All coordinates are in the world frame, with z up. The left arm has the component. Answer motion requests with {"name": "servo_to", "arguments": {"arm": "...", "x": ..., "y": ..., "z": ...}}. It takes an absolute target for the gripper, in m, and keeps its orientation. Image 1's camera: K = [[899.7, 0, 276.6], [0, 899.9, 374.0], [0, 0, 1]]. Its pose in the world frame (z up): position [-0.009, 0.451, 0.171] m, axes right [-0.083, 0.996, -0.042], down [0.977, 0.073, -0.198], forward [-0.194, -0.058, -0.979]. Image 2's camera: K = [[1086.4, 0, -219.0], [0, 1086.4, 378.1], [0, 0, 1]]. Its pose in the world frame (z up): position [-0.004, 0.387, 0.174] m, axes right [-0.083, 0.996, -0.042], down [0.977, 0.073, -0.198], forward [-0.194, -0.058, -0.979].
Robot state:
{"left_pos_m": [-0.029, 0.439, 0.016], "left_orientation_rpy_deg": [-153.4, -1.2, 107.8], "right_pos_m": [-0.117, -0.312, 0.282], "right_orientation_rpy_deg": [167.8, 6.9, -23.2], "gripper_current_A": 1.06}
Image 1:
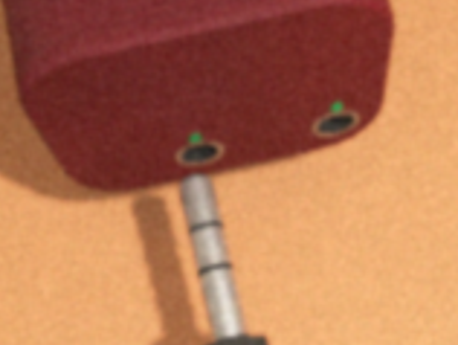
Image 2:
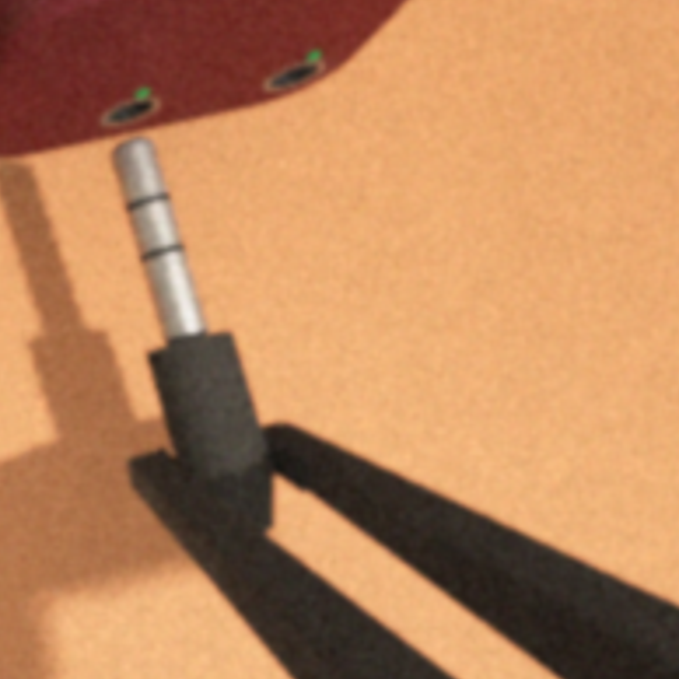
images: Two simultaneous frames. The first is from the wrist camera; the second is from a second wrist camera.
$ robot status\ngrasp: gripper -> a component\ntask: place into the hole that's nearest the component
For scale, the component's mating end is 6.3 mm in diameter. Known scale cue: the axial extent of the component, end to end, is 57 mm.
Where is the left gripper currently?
[-0.029, 0.439, 0.016]
